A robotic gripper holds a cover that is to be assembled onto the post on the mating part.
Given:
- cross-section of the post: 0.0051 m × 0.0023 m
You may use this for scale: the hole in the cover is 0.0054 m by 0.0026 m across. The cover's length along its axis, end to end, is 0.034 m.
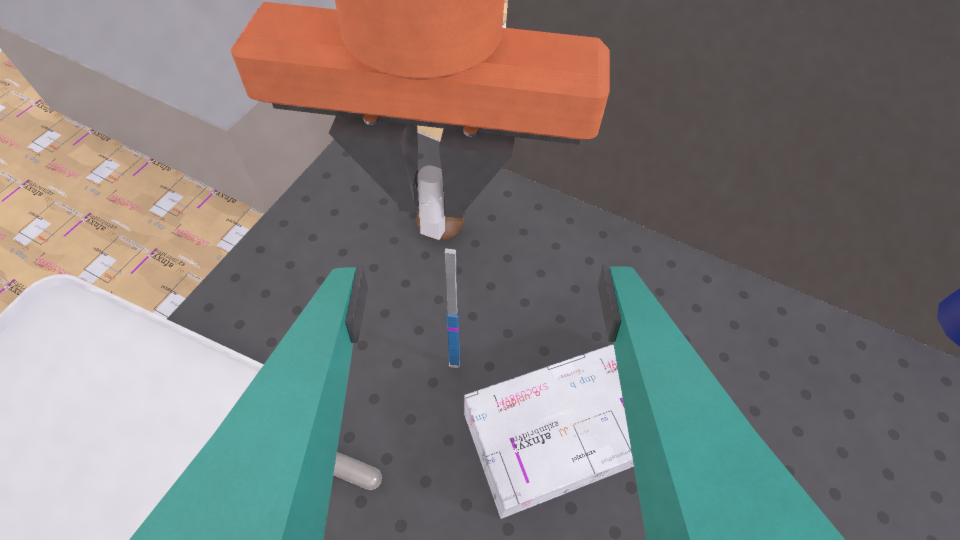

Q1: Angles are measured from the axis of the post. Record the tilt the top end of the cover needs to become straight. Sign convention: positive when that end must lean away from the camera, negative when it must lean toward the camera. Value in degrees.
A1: -7°

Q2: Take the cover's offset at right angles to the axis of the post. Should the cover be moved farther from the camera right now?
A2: No

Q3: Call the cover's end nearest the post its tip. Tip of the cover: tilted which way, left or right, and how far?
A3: 2° to the left

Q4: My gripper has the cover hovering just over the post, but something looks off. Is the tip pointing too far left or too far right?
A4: Too far left.

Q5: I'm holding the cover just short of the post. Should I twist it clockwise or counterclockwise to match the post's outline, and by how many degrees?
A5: Counterclockwise, 15 degrees.

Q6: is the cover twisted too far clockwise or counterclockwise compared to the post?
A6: clockwise

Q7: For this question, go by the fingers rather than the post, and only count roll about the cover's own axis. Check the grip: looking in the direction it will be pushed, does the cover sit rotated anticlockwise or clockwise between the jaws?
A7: It sits rotated clockwise between the jaws.

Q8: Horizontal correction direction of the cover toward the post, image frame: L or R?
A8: R

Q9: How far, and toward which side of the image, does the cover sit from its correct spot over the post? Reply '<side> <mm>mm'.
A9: left 7.4mm
